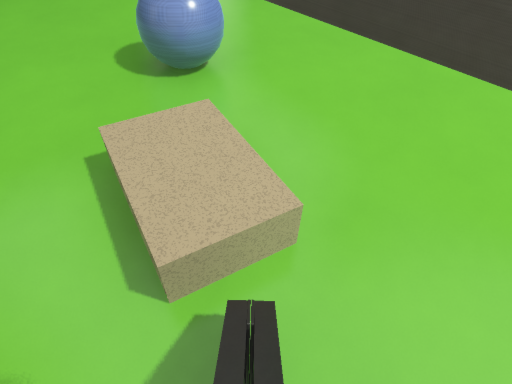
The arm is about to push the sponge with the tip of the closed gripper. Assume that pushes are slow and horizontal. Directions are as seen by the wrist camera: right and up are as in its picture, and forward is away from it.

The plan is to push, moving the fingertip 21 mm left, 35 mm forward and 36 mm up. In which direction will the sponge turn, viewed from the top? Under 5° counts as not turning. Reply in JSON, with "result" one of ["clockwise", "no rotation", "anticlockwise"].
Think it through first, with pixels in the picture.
The push goes from (250, 327) to (207, 220).
In the picture, it goes mostly up.
The center of mass is at (192, 182).
The push's line passes through the center of mass.
Pushing up, through the center of mass, slides it with almost no turn.
Answer: {"result": "no rotation"}

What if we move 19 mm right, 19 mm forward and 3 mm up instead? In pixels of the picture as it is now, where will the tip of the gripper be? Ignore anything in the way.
(296, 300)
